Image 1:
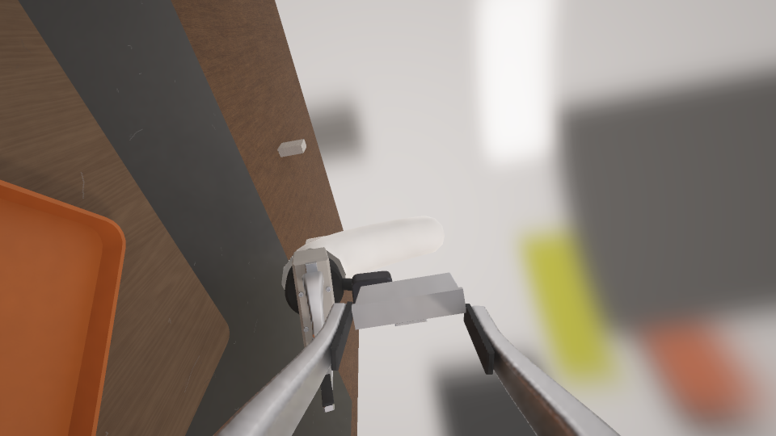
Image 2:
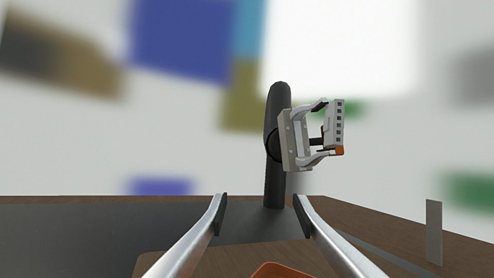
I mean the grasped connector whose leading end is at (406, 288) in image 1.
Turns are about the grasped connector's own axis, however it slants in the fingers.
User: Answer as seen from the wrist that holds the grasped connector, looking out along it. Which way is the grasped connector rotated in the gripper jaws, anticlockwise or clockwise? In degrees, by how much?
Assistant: Anticlockwise, 10 degrees
